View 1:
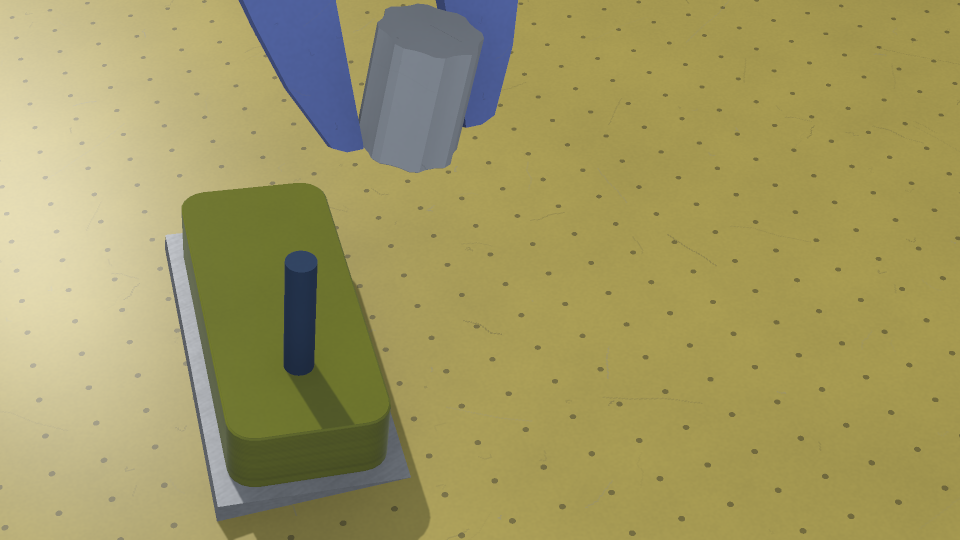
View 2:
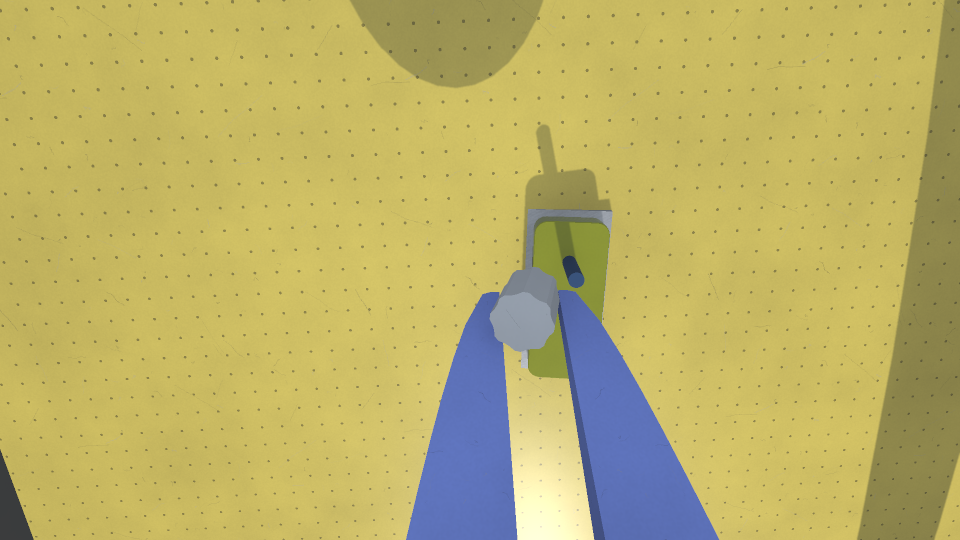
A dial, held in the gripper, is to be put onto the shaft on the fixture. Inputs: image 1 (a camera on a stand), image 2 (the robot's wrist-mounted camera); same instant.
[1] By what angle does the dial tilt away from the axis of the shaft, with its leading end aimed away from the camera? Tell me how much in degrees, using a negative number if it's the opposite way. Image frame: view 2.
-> -1
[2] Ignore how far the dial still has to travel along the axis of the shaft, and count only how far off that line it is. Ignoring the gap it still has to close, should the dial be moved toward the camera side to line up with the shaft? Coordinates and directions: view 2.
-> No
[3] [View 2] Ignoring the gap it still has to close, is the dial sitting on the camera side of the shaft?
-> Yes
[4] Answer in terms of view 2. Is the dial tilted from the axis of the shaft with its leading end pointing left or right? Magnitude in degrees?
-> 9 degrees right
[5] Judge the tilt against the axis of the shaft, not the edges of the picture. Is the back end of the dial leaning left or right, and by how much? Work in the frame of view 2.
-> Left, 9°
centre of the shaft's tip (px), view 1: [301, 261]
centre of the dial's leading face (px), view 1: [405, 144]
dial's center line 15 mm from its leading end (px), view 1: [422, 67]
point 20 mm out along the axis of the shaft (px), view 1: [303, 173]
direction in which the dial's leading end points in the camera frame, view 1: [-0.21, 0.78, 0.58]
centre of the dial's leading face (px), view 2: [531, 293]
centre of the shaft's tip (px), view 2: [576, 280]
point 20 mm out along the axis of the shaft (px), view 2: [583, 298]
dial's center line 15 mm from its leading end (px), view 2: [525, 312]
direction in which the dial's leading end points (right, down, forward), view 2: [0.23, -0.31, 0.92]
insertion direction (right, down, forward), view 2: [0.09, -0.26, 0.96]
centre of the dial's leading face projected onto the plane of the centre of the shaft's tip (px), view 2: [530, 270]
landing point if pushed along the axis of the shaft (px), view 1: [396, 262]
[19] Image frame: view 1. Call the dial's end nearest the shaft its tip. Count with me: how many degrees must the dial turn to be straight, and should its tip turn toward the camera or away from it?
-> 5 degrees, away from the camera.
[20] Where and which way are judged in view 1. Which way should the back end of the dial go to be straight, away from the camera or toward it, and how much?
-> Toward the camera, 5 degrees.
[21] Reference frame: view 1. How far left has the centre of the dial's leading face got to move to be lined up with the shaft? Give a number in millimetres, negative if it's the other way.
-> +17.0
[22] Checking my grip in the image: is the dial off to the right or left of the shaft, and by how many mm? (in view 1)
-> Right, 17.0 mm
